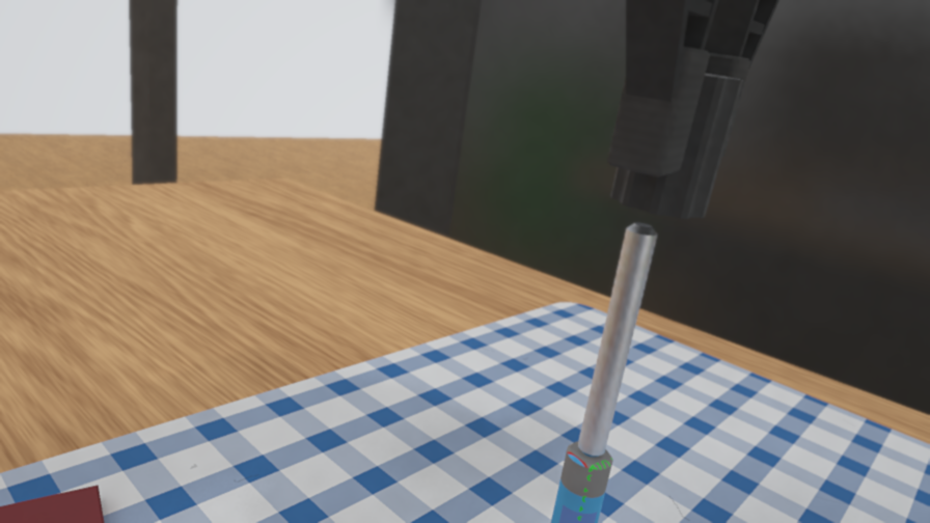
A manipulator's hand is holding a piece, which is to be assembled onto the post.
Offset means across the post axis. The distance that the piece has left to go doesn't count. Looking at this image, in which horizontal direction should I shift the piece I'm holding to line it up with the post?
To the left.
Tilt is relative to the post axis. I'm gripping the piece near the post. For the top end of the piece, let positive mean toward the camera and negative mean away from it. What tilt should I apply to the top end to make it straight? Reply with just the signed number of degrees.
-3
